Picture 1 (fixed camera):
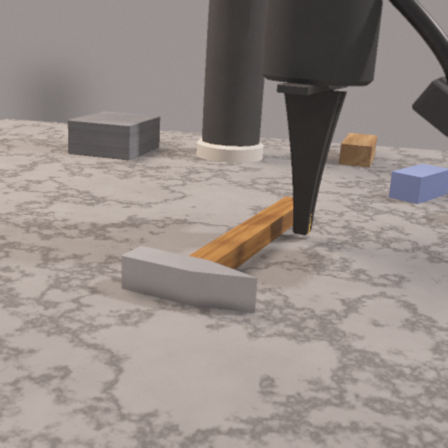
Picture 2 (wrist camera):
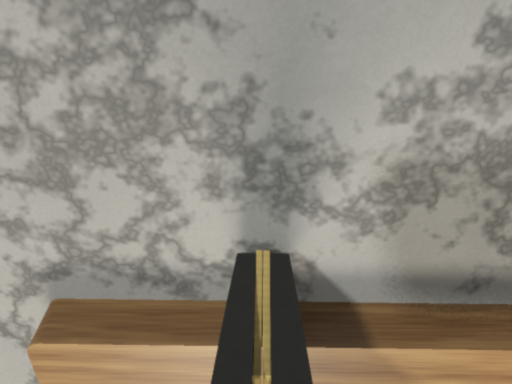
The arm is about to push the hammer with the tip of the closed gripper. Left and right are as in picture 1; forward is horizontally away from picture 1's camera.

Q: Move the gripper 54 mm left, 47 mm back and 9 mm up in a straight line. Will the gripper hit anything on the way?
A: Yes.
